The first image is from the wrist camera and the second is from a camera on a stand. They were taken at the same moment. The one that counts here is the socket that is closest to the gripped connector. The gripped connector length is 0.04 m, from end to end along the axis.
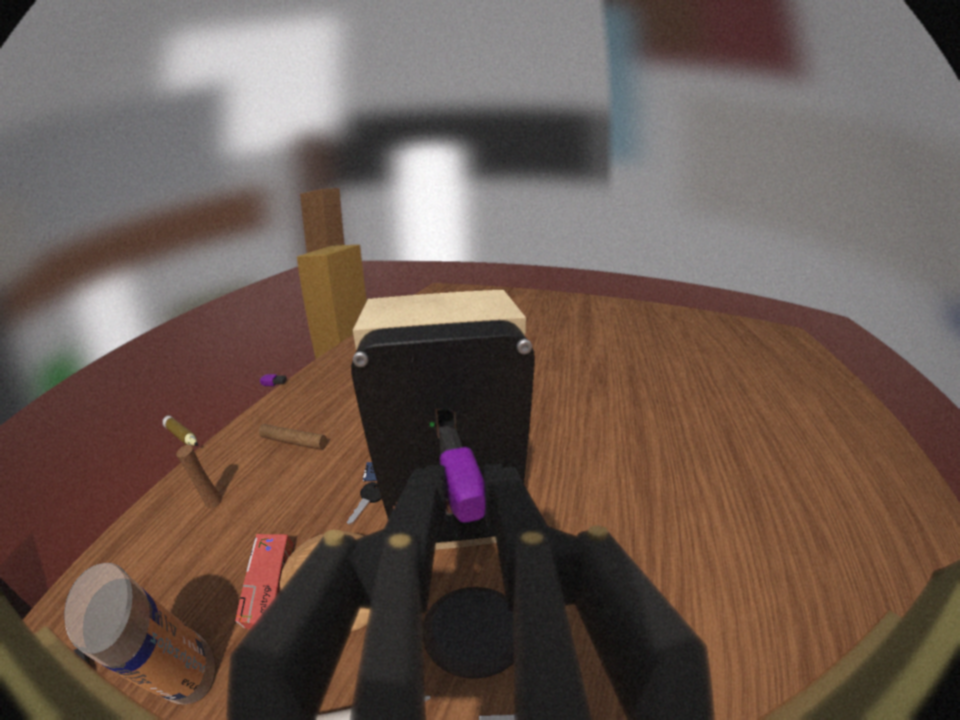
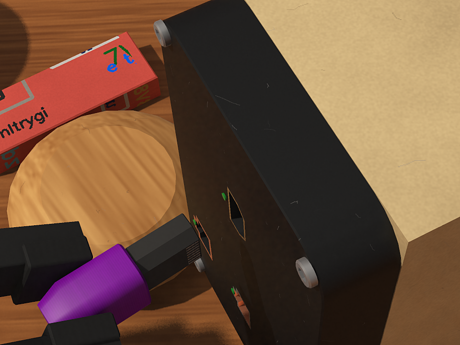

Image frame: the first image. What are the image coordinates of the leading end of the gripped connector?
(447, 439)
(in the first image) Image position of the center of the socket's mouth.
(446, 422)
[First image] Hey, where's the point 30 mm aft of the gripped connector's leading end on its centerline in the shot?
(464, 489)
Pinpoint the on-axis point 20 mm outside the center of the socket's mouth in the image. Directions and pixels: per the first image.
(449, 451)
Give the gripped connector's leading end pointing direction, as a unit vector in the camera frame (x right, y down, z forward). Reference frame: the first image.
[-0.25, -0.44, 0.86]
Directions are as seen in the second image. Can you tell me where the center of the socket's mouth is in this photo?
(236, 216)
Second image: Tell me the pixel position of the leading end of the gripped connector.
(193, 236)
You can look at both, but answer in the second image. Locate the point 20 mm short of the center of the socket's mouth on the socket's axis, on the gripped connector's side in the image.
(163, 251)
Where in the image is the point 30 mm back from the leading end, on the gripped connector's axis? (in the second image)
(86, 303)
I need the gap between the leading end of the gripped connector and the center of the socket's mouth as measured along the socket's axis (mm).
12 mm
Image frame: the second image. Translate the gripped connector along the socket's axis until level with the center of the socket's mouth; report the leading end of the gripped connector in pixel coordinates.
(236, 216)
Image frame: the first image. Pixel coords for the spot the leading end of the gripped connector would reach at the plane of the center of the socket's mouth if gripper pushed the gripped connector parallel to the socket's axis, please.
(445, 423)
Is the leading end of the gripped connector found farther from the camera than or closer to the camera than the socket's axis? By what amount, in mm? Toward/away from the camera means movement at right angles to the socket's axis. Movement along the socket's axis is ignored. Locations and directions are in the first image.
0 mm
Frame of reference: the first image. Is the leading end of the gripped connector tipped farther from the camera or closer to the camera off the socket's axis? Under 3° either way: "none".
none
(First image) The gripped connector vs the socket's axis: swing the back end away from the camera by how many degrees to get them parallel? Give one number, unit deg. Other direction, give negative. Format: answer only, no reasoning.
-1
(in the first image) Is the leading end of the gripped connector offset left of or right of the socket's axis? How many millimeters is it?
0 mm
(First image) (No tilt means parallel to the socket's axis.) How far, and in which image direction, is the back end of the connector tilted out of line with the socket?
7° to the right
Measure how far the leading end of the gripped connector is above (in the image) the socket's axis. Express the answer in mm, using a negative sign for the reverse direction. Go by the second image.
0
